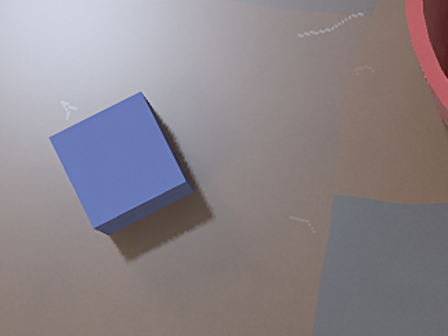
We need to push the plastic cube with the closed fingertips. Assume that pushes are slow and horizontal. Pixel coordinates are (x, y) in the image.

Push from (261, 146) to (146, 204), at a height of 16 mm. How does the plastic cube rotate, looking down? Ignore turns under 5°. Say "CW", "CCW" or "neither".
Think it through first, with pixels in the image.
In the image, it goes mostly left.
The center of mass is at (124, 165).
The push's line passes below the center of mass.
Pushing left, below the center of mass, turns it clockwise.
Answer: CW
